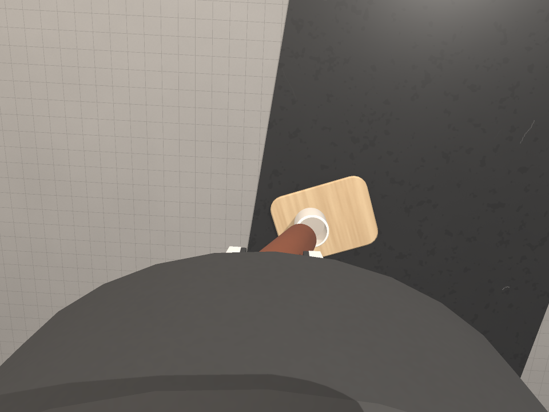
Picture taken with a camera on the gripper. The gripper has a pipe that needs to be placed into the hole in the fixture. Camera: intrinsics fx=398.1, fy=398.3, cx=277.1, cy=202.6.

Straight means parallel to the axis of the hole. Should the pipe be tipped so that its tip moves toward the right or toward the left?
Its tip should move toward the left.
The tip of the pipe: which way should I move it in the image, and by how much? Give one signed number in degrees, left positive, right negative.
6.3°
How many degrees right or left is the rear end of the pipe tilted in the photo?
6.3° left.
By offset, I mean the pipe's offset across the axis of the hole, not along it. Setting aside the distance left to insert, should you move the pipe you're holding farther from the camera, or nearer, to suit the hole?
Farther
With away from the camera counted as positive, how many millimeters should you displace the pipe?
10 mm
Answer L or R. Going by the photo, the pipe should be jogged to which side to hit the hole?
R
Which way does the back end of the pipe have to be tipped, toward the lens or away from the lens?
Away from the lens
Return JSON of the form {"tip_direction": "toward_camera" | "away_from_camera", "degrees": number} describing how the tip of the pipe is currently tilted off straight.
{"tip_direction": "away_from_camera", "degrees": 13.0}
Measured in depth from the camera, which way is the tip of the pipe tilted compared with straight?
Away from the camera
